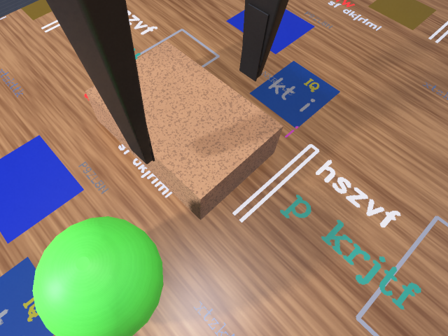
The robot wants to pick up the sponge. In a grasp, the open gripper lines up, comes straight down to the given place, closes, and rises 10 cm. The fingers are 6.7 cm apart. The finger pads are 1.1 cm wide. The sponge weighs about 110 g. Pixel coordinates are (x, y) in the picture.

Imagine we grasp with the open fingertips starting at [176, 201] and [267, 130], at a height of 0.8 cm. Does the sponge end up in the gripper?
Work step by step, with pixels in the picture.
Way in: clear.
The fingers overlap it by 1.7 cm from their tips.
Width at the pads: 5.9 cm
Once gripped, the pads press on it head-on.
Weight: about 110 g
Center of mass: [182, 122], 3.4 cm horizontally from the middle of where it's gripped
The pads can hold that.
Answer: Yes
